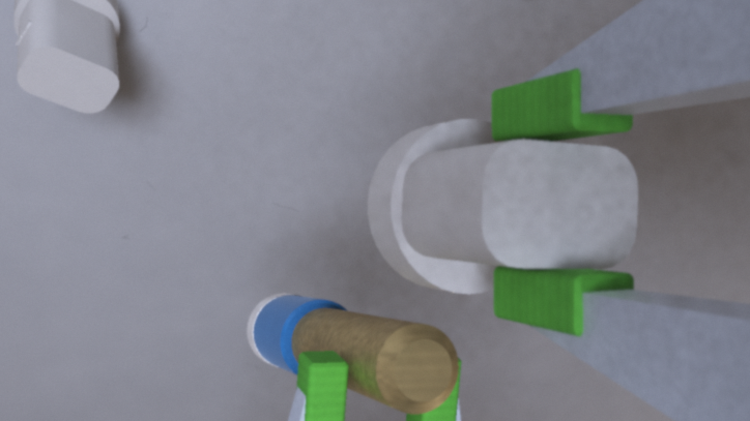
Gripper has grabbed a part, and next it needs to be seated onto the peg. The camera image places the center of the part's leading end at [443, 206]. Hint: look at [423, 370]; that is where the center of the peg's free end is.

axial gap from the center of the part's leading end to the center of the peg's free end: 1.7 mm
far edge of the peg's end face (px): [451, 371]
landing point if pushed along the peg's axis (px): [438, 207]

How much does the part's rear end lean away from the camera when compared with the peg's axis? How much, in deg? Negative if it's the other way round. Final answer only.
1

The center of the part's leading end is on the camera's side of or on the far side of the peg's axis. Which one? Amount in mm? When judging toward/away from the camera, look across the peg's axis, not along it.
far side, 0.5 mm

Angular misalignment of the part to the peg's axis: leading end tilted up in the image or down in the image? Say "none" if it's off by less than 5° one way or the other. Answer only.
none

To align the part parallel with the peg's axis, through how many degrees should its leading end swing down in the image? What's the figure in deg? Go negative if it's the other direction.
3
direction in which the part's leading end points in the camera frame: [-0.42, -0.02, 0.91]
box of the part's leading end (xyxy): [367, 124, 514, 287]
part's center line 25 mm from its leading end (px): [541, 206]
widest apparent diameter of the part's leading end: 163 px
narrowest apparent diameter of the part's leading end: 147 px
